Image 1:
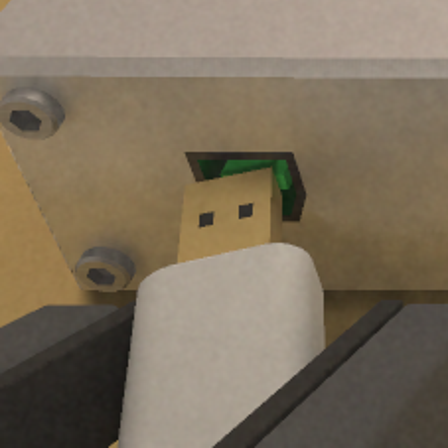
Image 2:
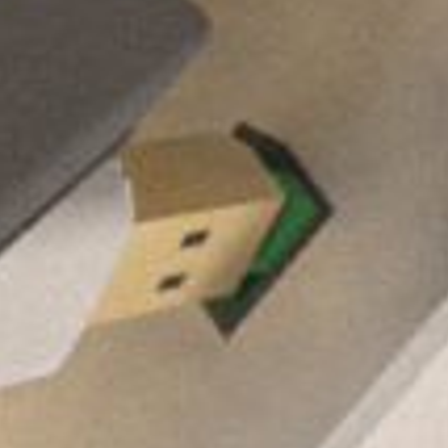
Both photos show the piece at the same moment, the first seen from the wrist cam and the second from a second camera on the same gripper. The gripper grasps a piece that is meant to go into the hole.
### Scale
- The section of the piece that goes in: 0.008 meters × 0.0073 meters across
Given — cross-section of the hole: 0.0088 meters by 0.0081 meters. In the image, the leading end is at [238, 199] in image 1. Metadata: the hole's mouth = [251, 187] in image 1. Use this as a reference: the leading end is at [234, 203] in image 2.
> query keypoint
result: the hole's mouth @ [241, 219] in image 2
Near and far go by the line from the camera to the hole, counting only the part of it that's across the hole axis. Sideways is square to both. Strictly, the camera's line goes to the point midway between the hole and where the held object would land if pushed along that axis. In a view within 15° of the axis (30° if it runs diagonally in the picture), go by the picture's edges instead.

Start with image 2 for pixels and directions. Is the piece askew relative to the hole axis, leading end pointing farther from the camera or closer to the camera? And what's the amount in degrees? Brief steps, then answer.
Leading end at [234, 203]
10 mm back along its center line: [92, 228]
If it were straight, that would be at [121, 190]
The difference has a component of 26.8 px farther from the camera
At about 12.87 px/mm, that's 26.8 / 12.87 = 2.1 mm
Its tail end leans asin(2.1 / 10) = 12° that way, so its leading end points closer to the camera
=> Closer, 12°
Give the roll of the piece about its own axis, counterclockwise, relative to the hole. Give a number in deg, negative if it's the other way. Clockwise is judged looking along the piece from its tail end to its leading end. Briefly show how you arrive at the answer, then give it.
Across its leading end, its midline runs from [207, 162] to [262, 244]
Matched to the hole, that would run from [207, 162] to [262, 244]
So it's rolled about 0°
=> 0
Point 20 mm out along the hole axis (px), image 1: [169, 349]
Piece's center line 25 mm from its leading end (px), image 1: [227, 404]
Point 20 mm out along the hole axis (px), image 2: [1, 194]
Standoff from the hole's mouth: 1.3 mm
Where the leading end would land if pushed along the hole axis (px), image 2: [248, 204]
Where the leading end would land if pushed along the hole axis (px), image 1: [243, 190]
